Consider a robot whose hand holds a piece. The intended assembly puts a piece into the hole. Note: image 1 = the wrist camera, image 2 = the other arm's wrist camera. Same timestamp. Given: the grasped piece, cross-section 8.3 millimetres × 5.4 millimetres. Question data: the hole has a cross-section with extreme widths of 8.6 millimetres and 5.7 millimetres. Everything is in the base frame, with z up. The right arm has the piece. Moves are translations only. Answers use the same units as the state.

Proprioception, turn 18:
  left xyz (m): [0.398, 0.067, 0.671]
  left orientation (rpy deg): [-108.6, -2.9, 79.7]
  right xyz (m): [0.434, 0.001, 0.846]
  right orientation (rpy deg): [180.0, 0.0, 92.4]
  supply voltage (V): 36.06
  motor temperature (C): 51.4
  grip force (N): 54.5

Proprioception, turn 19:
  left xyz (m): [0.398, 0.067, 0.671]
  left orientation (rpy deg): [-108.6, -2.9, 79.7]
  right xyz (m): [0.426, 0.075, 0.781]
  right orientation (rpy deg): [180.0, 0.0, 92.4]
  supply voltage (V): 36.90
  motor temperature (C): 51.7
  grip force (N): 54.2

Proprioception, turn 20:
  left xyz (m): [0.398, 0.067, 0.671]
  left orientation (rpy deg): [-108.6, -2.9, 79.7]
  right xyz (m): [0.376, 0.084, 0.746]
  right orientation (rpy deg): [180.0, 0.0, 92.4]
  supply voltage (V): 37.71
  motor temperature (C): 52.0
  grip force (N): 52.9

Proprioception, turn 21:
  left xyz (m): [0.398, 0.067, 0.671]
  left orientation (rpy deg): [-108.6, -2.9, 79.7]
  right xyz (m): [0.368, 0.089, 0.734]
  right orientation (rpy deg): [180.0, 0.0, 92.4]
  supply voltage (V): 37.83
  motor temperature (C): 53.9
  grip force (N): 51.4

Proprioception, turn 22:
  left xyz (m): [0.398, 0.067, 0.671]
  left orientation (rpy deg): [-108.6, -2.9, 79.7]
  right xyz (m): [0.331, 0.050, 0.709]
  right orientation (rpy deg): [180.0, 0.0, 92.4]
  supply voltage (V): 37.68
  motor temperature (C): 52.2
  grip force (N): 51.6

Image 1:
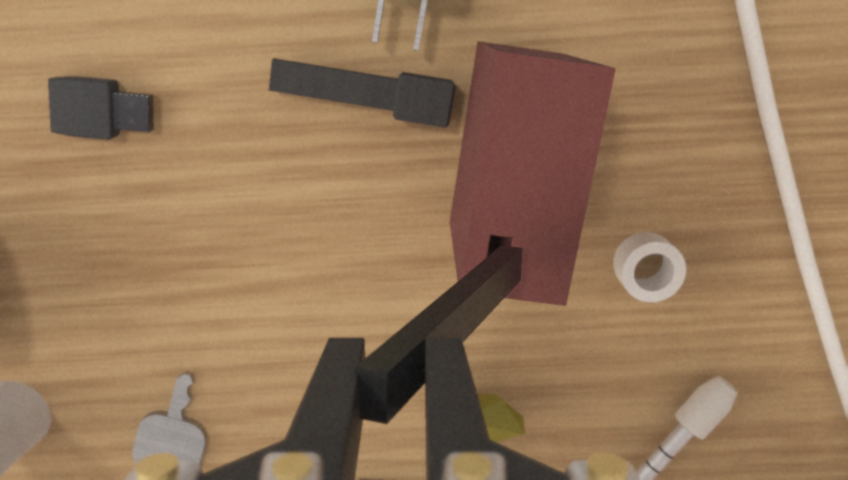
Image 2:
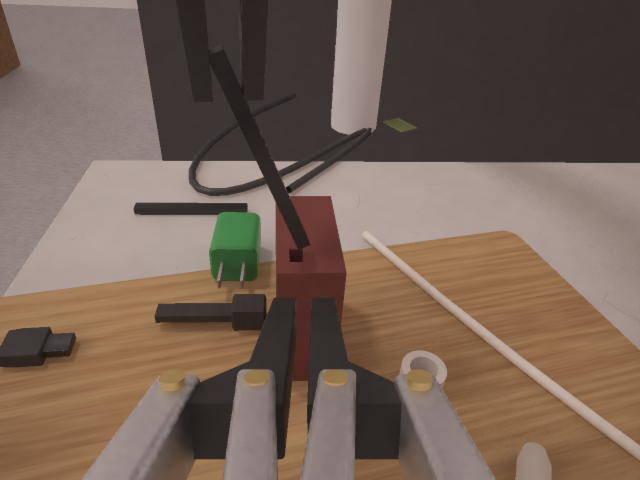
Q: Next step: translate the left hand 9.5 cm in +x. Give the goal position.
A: [0.493, 0.067, 0.671]
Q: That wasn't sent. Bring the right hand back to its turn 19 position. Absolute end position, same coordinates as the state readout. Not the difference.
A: [0.426, 0.075, 0.781]
